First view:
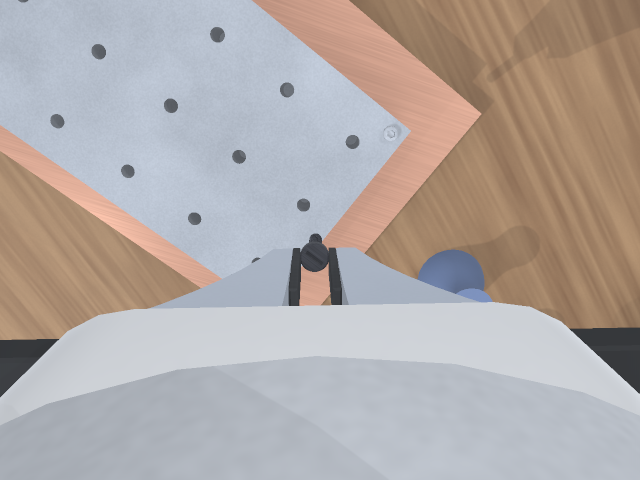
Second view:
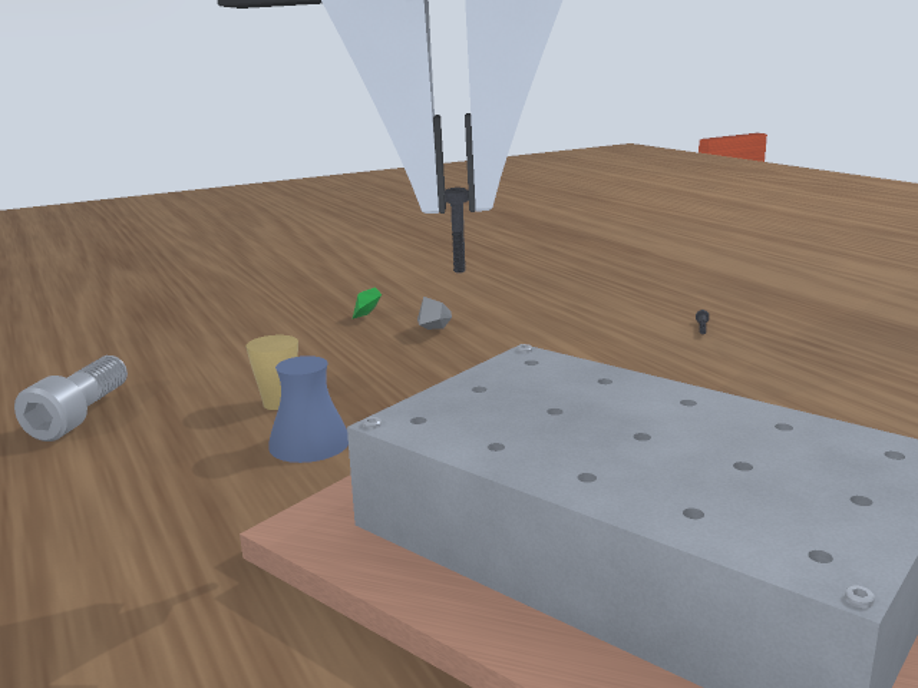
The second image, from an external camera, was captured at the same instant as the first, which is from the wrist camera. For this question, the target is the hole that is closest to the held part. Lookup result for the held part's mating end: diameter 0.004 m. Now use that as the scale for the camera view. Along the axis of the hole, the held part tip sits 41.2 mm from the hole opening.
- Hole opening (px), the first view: (303, 205)
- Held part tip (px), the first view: (315, 239)
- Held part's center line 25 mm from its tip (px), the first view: (314, 256)
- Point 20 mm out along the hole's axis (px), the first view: (301, 217)
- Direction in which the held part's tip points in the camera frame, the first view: [0.00, -0.18, 0.98]
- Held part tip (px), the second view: (459, 271)
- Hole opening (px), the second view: (479, 389)
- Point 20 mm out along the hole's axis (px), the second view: (477, 333)
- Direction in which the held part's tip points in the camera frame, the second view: [0.04, 0.90, 0.44]
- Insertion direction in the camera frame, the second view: [0.03, 0.94, 0.34]
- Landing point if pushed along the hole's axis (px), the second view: (463, 388)
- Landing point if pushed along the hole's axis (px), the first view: (317, 209)
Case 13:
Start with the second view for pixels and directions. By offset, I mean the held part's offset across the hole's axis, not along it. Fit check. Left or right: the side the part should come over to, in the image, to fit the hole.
Right
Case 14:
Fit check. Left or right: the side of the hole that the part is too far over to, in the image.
Left
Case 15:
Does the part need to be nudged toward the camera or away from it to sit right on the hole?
Toward it
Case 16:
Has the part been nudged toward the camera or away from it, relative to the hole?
Away from it
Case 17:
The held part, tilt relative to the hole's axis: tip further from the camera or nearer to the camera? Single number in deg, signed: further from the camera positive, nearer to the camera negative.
6
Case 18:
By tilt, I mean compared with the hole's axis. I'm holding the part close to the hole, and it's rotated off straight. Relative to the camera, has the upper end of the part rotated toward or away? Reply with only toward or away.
toward
